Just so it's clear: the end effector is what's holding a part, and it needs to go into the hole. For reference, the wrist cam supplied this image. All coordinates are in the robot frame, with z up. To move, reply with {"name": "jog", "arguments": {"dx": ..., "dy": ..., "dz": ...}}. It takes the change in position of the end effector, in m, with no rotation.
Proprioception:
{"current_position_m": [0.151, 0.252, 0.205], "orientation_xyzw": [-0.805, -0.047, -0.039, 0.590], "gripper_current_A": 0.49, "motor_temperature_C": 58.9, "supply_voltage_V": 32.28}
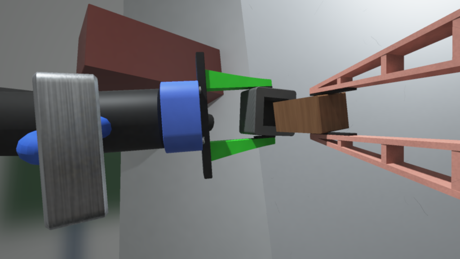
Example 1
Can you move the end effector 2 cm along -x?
{"name": "jog", "arguments": {"dx": -0.020, "dy": 0.000, "dz": 0.000}}
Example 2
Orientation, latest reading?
[-0.805, -0.047, -0.039, 0.590]
